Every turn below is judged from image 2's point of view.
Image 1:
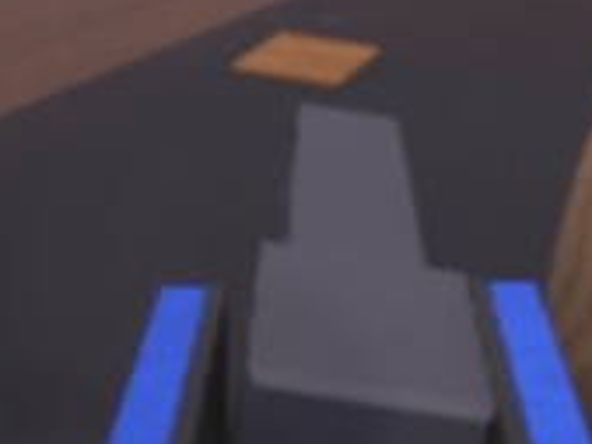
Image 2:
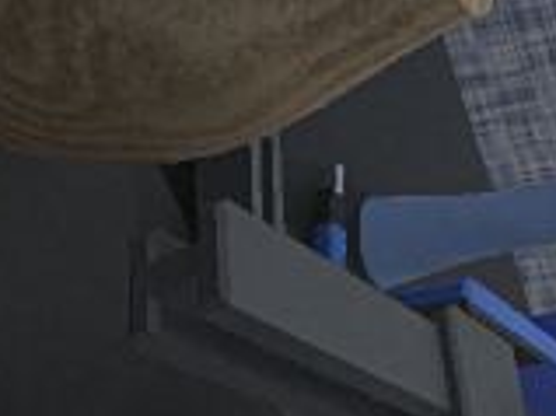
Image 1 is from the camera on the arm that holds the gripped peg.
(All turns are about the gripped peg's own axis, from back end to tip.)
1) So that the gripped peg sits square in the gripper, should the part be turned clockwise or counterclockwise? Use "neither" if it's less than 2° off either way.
Clockwise
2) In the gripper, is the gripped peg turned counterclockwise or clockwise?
Counterclockwise
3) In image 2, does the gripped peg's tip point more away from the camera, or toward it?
Toward
